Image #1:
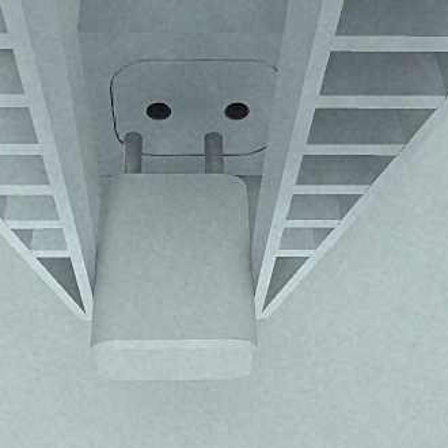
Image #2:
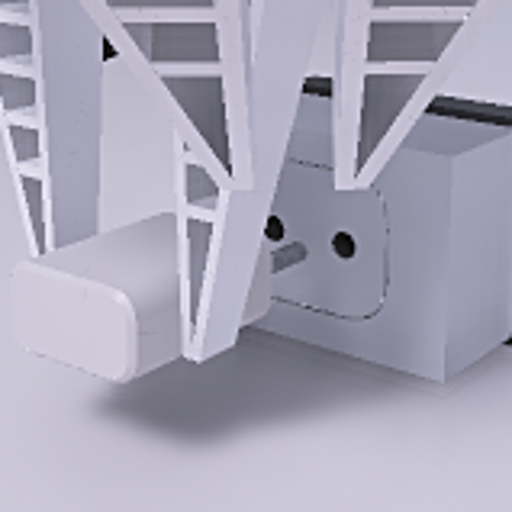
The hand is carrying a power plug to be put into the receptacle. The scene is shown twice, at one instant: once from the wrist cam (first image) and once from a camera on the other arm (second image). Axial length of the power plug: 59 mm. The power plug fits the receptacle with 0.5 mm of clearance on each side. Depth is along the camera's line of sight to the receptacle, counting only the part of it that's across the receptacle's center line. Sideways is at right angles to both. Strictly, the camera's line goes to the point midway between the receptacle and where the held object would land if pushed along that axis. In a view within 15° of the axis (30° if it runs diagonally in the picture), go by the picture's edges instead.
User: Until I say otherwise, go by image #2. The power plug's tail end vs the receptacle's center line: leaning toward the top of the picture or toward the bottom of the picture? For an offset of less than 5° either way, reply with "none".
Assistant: none

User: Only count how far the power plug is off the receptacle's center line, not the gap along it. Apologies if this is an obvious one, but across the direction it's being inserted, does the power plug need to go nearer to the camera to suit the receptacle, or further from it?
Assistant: nearer
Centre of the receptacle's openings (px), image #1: (197, 111)
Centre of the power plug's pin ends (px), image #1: (173, 136)
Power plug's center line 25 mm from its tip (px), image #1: (173, 223)
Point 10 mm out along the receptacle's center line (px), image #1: (198, 143)
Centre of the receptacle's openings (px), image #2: (308, 236)
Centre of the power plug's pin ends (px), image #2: (264, 241)
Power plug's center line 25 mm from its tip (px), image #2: (188, 272)
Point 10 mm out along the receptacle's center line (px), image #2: (280, 248)
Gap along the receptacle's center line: 7.6 mm
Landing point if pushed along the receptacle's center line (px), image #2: (286, 232)
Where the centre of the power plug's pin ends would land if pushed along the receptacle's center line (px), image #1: (173, 112)
